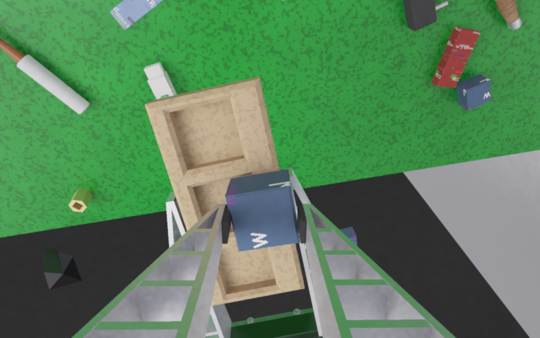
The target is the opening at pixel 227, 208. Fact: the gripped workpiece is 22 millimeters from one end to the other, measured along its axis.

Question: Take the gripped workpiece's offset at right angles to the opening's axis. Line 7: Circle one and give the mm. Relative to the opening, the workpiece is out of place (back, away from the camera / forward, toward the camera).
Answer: Forward, toward the camera, 8.7 mm
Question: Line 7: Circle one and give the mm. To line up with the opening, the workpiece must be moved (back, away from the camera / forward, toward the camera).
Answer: Back, away from the camera, 8.7 mm
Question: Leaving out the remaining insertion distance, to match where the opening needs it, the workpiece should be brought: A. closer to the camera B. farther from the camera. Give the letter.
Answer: B
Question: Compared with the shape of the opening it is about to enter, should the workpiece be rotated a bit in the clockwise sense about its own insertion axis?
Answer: No
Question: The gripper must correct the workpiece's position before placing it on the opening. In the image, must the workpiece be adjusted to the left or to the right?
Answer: To the left
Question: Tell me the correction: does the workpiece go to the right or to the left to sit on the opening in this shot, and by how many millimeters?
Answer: To the left, 18.0 millimeters
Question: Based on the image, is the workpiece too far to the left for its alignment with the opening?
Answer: No
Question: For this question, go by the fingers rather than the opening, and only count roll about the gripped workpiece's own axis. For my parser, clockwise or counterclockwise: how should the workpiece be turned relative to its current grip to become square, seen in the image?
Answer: clockwise
